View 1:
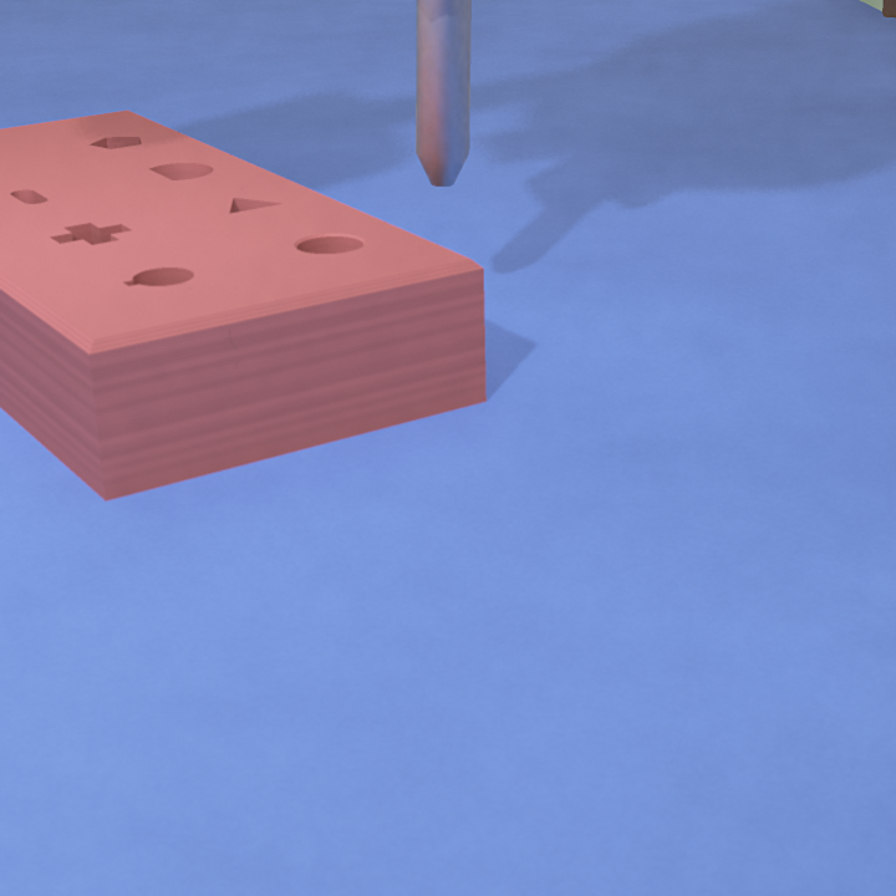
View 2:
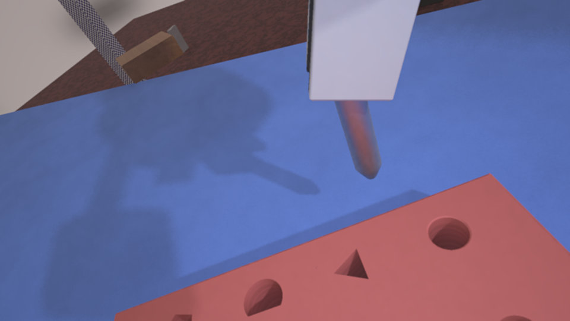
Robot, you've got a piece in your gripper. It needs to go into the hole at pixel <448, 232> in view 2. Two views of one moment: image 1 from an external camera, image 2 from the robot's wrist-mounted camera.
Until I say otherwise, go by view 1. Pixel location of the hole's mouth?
[330, 243]

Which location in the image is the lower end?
[442, 184]

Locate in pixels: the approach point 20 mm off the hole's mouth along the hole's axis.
[323, 114]

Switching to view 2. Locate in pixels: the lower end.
[371, 175]

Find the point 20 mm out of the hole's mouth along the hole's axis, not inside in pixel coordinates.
[445, 185]

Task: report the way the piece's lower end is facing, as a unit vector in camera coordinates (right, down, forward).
[0.35, 0.71, 0.61]

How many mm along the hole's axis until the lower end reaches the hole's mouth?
2.5 mm

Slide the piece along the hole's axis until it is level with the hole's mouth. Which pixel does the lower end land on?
[372, 180]

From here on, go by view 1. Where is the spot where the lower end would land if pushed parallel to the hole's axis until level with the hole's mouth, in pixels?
[442, 198]

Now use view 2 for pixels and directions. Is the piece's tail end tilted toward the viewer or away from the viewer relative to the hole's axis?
away

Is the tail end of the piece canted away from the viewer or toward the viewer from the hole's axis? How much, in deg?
2° away

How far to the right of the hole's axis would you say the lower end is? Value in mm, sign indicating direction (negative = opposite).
-18.7

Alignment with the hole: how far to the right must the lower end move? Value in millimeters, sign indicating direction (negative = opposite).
18.7

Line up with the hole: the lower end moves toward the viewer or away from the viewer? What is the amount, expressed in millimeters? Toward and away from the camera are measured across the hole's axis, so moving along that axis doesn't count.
23.1 mm toward

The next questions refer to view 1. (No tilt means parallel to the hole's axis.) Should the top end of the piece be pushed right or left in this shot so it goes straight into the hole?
Left.

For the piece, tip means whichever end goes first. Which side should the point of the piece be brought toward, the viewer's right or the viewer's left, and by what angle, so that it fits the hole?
The viewer's right, 2°
